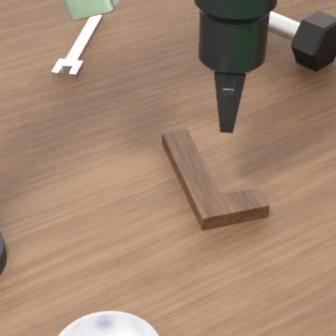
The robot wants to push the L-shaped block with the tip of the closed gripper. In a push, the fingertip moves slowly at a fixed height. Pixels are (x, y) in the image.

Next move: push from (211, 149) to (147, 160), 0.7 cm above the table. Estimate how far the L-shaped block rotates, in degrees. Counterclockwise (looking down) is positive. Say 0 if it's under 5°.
36
